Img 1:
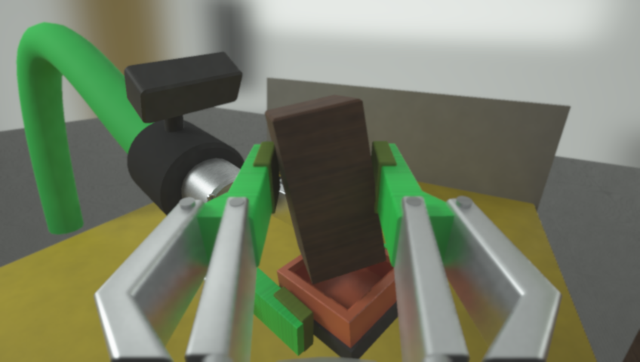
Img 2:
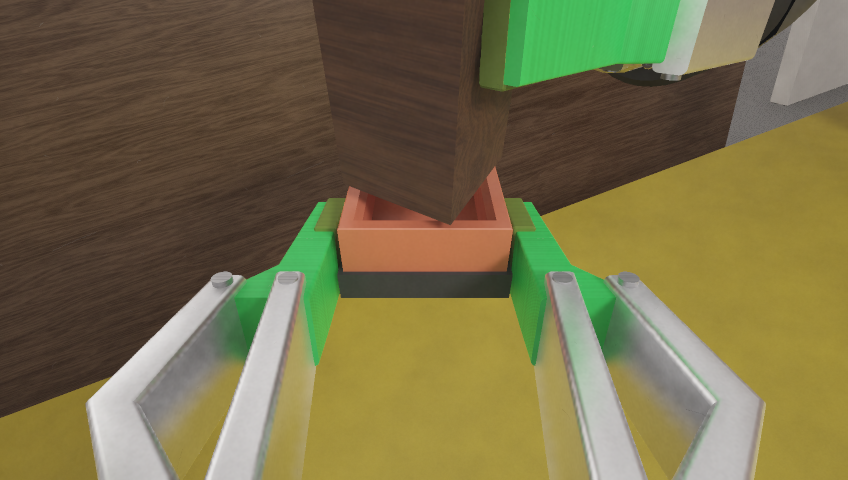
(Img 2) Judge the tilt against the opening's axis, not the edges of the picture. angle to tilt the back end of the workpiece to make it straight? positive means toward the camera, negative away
-9°

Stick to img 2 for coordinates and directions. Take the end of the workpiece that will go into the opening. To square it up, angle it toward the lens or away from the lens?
Toward the lens

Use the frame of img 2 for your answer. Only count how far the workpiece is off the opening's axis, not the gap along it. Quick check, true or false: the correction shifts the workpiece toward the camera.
False

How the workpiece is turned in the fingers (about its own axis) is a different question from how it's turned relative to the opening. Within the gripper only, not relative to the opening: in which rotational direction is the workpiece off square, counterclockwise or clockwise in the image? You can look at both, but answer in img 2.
Counterclockwise

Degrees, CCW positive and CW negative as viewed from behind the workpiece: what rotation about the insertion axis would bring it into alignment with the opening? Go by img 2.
30°

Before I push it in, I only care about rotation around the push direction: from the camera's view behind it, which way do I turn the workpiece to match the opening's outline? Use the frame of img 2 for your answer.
Counterclockwise

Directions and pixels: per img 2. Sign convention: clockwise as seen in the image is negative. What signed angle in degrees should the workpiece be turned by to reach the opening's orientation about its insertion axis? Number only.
30
